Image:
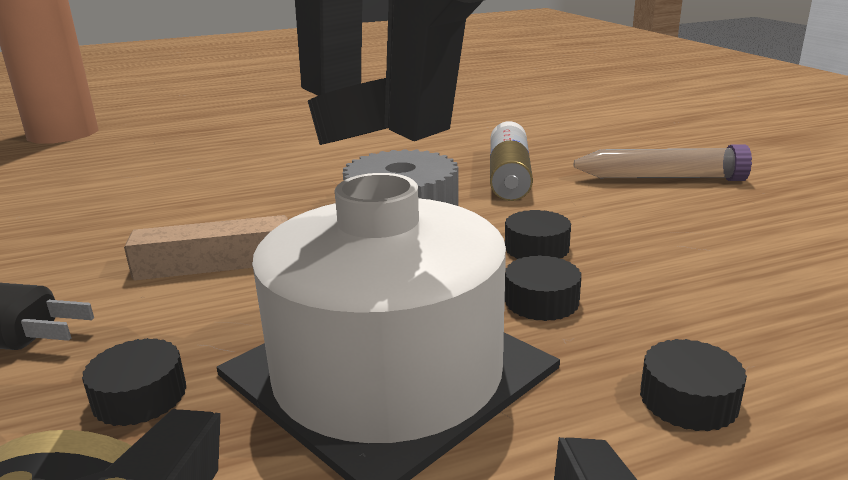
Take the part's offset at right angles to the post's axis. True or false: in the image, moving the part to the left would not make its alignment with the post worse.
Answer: False
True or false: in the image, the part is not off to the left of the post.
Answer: False
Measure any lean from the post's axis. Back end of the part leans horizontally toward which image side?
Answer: Left
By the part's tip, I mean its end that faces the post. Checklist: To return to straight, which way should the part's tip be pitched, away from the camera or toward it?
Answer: The tip should be pitched 17.3° away from the camera.
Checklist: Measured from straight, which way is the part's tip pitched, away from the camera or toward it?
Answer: The tip is pitched 17.3° toward the camera.
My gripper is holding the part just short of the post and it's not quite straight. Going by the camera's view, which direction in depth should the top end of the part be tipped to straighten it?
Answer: Toward the camera
